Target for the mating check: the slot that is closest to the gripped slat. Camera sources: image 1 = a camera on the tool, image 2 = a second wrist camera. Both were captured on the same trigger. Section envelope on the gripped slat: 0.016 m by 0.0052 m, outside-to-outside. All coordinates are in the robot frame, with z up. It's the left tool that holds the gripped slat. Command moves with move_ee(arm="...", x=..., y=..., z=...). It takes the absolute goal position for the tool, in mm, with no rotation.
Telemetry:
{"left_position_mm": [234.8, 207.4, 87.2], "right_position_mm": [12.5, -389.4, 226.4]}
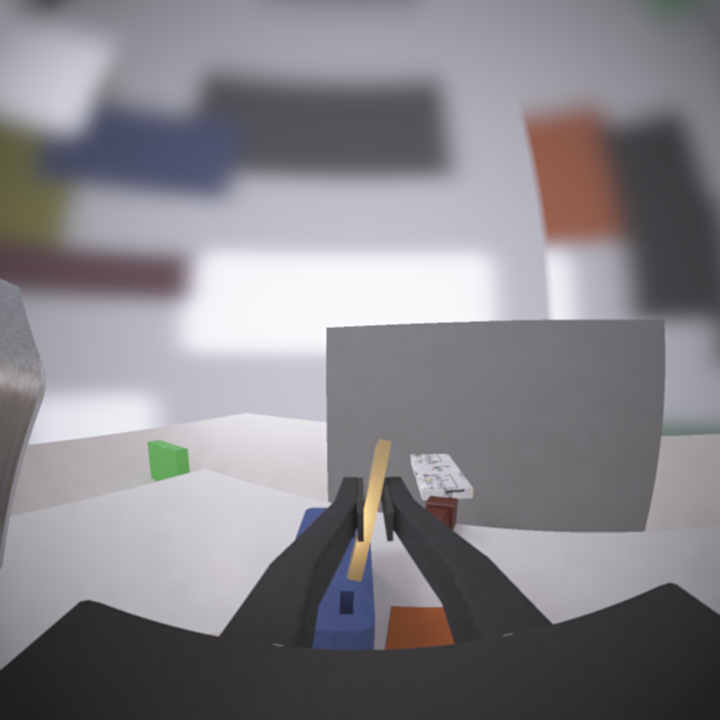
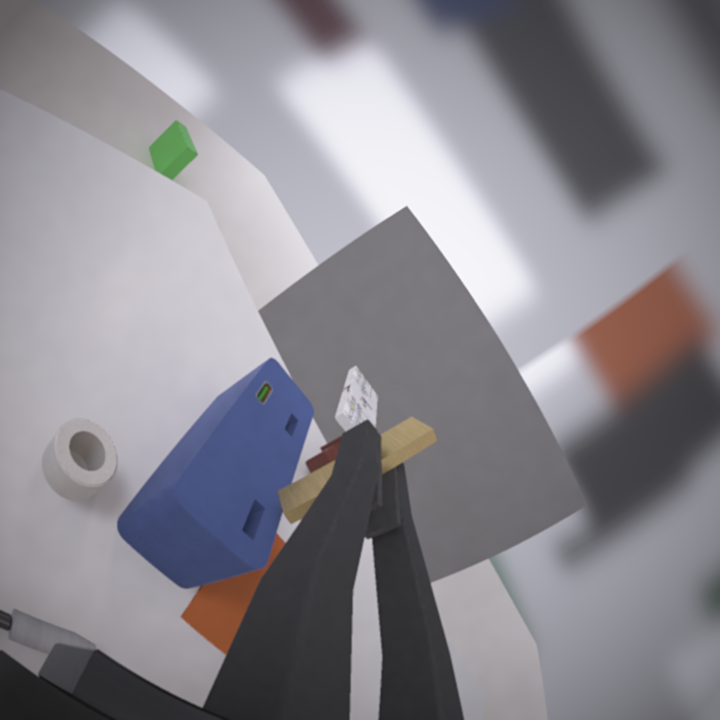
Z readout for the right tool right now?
226.4
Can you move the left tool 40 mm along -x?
move_ee(arm="left", x=194.8, y=207.4, z=87.2)
